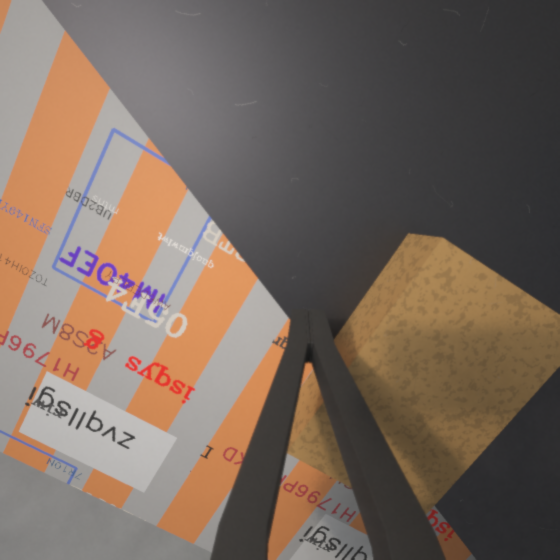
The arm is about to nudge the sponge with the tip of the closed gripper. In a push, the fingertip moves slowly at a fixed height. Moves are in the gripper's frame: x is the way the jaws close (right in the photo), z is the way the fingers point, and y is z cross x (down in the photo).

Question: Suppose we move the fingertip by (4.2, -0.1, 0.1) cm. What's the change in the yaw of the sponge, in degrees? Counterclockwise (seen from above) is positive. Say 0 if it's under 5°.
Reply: -19
